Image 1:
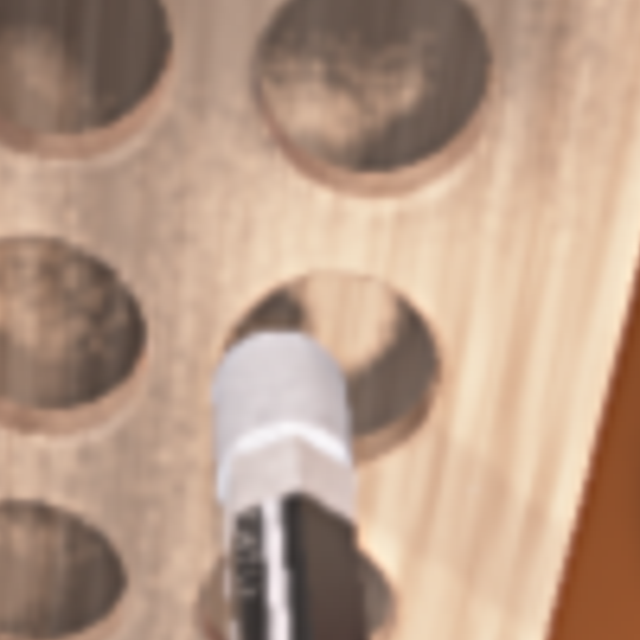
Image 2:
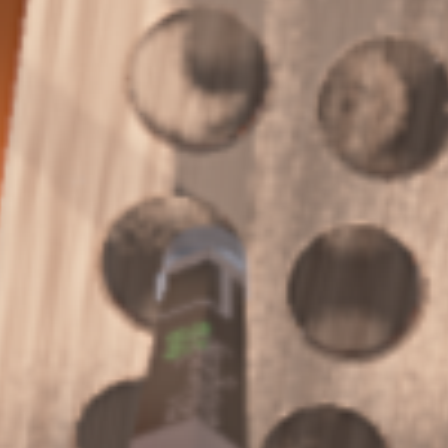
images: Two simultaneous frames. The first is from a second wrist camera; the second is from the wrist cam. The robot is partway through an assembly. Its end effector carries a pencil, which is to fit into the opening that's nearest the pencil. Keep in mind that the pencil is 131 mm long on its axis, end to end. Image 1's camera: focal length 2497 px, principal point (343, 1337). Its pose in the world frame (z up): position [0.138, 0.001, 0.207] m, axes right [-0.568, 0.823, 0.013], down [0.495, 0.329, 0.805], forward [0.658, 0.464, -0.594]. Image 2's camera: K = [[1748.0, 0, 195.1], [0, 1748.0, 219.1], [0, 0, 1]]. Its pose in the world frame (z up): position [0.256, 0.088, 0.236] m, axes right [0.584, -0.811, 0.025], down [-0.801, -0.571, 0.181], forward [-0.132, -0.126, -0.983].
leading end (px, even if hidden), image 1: (278, 384)
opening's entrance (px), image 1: (333, 380)
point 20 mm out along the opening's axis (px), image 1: (337, 549)
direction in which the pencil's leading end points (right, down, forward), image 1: [-0.06, -0.81, 0.59]
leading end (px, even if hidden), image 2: (206, 265)
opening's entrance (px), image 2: (170, 264)
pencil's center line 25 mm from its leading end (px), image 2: (201, 316)
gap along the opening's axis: 0.3 mm
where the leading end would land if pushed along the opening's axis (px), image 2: (206, 264)
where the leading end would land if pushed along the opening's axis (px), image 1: (278, 381)

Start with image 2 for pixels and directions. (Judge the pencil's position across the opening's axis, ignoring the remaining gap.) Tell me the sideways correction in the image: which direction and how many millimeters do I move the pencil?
Left, 4.1 mm

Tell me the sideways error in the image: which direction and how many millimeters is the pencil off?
Right, 4.1 mm

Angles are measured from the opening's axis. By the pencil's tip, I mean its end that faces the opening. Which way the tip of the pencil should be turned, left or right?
It should be turned to the left.

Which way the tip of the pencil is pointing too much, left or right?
It points too much to the right.
